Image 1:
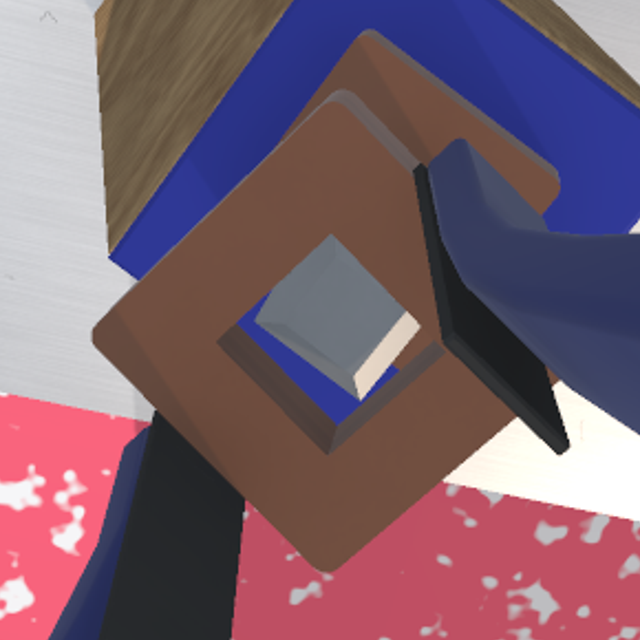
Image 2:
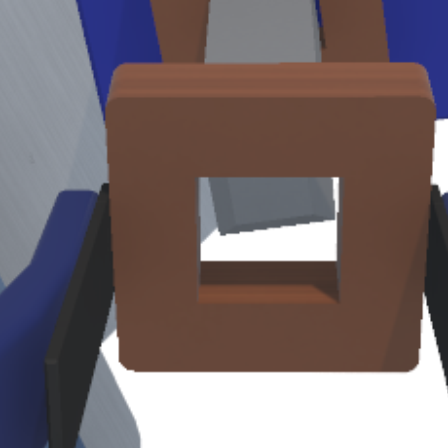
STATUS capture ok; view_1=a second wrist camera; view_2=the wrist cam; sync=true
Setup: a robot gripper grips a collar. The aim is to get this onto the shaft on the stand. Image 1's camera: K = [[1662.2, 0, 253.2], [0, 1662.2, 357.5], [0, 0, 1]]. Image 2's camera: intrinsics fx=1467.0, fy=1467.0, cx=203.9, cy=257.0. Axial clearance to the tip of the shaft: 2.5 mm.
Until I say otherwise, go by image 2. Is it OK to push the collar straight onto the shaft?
Not yet. Twist the collar 9° counterclockwise, as seen from its back end. Then push it straight on.
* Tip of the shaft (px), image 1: (344, 316)
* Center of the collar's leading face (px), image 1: (339, 321)
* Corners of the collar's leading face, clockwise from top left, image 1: (106, 311), (343, 81), (582, 331), (335, 543)
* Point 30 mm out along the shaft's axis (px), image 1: (300, 433)
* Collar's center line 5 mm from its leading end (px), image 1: (333, 338)
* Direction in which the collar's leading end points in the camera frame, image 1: [0.15, -0.28, 0.95]
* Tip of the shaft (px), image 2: (268, 185)
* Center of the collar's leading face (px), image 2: (268, 201)
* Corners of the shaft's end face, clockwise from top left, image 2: (223, 156), (302, 144), (313, 214), (236, 225)
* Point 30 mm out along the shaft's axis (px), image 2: (270, 369)
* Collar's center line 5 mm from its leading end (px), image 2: (268, 227)
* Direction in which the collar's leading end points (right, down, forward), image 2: [0.03, -0.50, 0.86]
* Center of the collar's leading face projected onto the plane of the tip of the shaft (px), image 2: (268, 188)
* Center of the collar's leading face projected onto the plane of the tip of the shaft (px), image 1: (342, 313)
